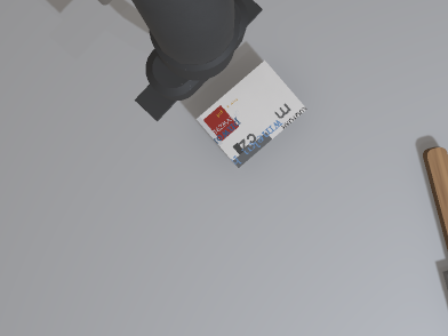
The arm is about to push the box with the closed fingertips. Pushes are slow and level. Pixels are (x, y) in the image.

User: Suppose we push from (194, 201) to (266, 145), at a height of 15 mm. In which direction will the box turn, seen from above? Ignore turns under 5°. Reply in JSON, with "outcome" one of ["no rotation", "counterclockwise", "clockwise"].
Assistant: {"outcome": "counterclockwise"}
